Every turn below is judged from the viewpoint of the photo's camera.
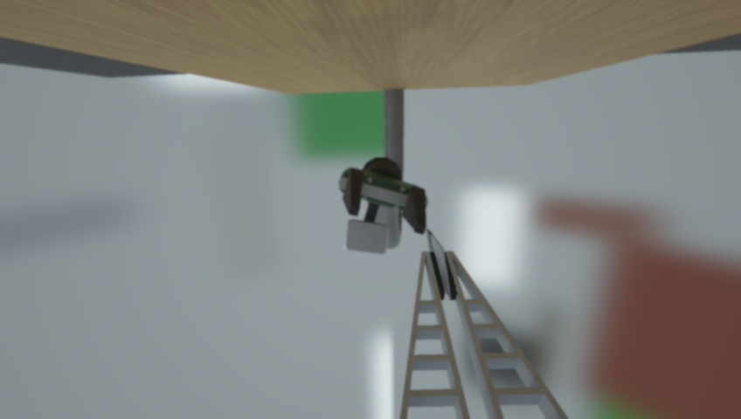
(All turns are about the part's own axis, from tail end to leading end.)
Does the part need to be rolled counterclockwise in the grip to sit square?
no
